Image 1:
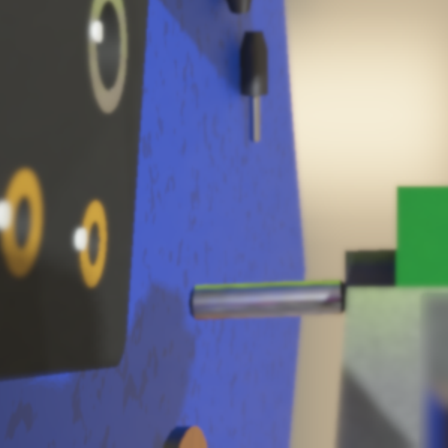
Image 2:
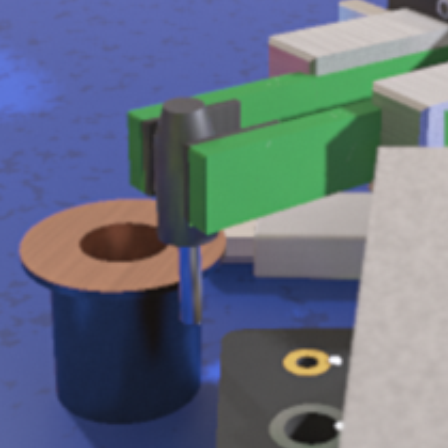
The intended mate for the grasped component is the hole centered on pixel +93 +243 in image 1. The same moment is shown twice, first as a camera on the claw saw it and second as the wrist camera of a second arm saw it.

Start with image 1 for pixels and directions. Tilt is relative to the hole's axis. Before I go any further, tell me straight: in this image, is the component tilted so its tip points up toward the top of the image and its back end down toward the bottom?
No
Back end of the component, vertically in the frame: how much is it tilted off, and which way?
2°, up
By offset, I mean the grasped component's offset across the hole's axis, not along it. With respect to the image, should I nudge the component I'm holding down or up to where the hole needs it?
up
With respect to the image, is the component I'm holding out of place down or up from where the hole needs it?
down
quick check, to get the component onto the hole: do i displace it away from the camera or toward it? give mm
toward the camera, 20.2 mm
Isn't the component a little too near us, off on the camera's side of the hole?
No
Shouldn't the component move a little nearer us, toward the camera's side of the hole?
Yes
